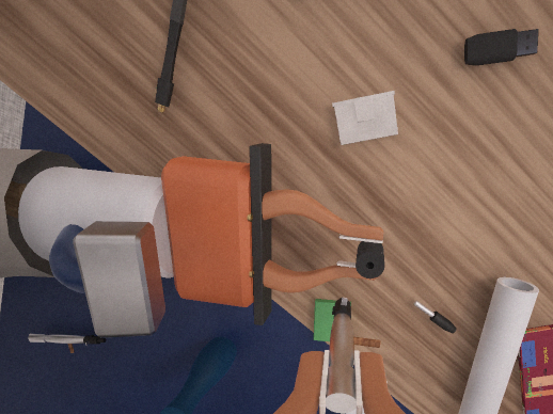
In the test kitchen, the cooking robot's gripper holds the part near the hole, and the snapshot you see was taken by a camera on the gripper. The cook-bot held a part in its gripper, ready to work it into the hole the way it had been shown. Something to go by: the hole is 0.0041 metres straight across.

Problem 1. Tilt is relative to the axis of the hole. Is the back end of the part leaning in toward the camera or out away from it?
toward
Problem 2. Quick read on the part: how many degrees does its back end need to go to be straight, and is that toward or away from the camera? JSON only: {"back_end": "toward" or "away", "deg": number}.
{"back_end": "away", "deg": 4.8}
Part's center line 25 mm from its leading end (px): [342, 330]
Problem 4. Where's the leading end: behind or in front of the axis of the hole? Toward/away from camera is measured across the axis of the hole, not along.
In front
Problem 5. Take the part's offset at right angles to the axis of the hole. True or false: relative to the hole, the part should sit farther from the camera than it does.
True
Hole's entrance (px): [370, 265]
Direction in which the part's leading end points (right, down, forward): [0.00, -0.33, 0.94]
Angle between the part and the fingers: 0.0 degrees
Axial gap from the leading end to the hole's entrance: 45.8 mm
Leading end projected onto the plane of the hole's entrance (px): [349, 259]
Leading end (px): [342, 300]
